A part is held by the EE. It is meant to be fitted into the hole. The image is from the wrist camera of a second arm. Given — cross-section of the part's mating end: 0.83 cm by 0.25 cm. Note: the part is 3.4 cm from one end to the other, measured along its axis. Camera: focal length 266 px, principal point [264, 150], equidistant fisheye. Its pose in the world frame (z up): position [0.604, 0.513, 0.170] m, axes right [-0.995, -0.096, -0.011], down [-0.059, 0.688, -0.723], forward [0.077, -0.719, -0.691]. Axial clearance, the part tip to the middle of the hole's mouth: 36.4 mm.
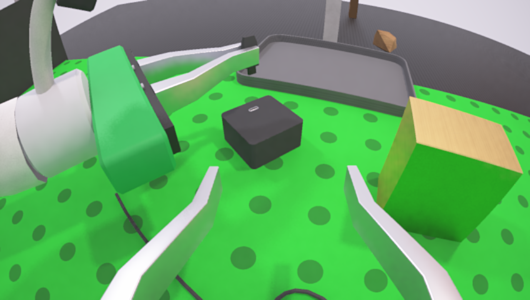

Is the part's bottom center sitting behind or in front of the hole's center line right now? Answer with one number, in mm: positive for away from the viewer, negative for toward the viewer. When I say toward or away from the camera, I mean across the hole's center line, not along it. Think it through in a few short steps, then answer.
Bottom at [252, 73], hole at [253, 108]
Gap along the axis ≈ 36.4 mm
Pushed straight in, it lands at [253, 108]
Its miss has a component of 0.0 px away from the viewer
Scale that way ≈ 0.61 px/mm
Offset = 0.0 / 0.61 = 0.0 mm
=> 0.0

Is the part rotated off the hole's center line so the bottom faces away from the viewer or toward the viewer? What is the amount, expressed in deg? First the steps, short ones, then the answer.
If it were straight, the part would be seen about 63° from end-on
It's seen about 68° from end-on
Its upper end leans 68 - 63 = 5° away from the viewer, so its bottom points toward the viewer
=> Toward, 5 deg

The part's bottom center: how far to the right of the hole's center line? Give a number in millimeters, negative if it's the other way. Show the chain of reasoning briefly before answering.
Bottom at [252, 73], hole at [253, 108]
Gap along the axis ≈ 36.4 mm
Pushed straight in, it lands at [253, 108]
Its miss has a component of 0.1 px to the right
Scale that way ≈ 1.08 px/mm
Offset = 0.1 / 1.08 = 0.1 mm
=> +0.1

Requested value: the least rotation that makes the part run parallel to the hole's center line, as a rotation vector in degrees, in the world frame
[-4, -4, 0]

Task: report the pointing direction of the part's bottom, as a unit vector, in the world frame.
[-0.07, 0.08, -0.99]

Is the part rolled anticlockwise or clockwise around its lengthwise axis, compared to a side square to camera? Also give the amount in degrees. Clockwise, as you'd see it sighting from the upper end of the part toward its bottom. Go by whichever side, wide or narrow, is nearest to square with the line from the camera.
Unclear from this view: probably between 6 deg clockwise and 40 deg anticlockwise. A closer look or another angle would help.
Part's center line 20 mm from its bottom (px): [249, 51]
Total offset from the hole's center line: 0.1 mm
